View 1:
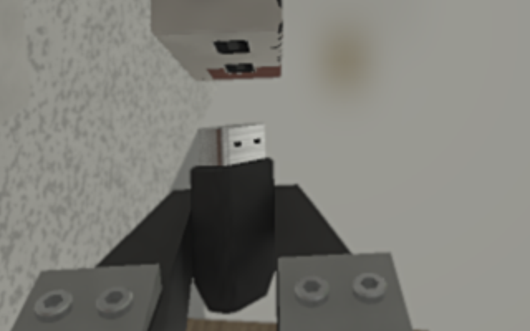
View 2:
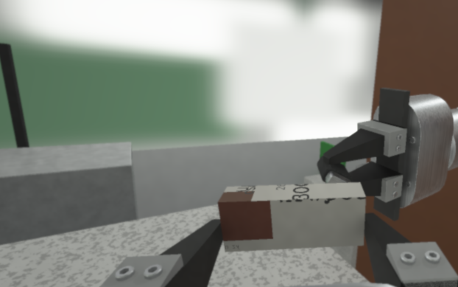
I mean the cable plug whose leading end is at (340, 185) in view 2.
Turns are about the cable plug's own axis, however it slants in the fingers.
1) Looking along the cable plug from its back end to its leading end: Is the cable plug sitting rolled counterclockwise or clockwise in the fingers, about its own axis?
counterclockwise

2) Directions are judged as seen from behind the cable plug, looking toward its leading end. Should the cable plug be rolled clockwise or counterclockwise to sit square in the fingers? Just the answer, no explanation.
clockwise

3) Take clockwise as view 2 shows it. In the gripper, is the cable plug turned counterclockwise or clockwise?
clockwise

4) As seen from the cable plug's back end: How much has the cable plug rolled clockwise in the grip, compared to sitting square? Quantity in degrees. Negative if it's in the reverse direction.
-32
